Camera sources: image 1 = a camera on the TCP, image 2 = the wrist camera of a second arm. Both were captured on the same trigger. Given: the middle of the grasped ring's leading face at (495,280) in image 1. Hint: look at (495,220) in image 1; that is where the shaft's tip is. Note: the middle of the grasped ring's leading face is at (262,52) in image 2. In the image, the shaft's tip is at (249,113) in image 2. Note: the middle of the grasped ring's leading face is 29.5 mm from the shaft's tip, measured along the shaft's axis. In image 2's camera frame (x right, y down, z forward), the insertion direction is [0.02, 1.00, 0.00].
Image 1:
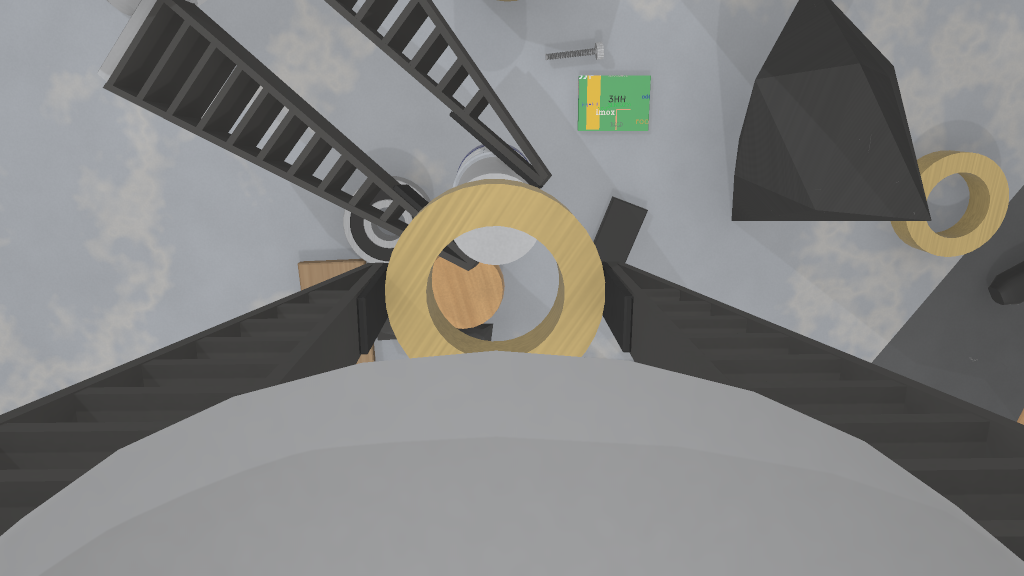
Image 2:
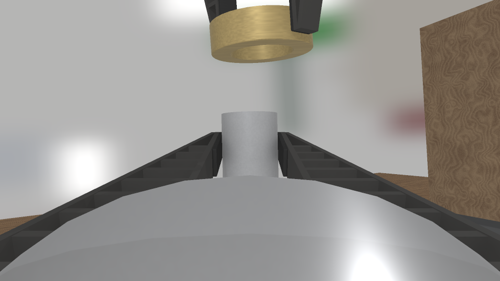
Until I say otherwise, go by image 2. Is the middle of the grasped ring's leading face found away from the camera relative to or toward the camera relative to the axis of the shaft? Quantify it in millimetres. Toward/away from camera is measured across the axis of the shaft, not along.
5.6 mm away
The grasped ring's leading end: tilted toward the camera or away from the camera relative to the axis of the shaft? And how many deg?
2° away
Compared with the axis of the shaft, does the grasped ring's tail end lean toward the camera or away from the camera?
toward
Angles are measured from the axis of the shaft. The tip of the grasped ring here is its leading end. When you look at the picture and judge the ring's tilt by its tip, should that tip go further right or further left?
The tip should go further left.
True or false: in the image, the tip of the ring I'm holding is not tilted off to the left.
True
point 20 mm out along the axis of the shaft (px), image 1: (495,236)
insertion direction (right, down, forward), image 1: [-0.02, -0.30, 0.96]
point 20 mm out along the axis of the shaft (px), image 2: (248,70)
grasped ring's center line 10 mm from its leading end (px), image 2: (260,31)
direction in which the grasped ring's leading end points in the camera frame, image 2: [0.07, 1.00, 0.04]
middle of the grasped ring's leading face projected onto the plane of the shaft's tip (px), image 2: (263,114)
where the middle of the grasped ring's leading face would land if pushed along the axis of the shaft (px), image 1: (495,250)
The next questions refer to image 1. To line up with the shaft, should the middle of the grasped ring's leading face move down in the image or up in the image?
up
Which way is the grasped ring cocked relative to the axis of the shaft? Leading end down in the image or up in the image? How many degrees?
3° down
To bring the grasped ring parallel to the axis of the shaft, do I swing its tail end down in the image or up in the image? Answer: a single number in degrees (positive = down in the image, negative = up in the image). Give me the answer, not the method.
+3
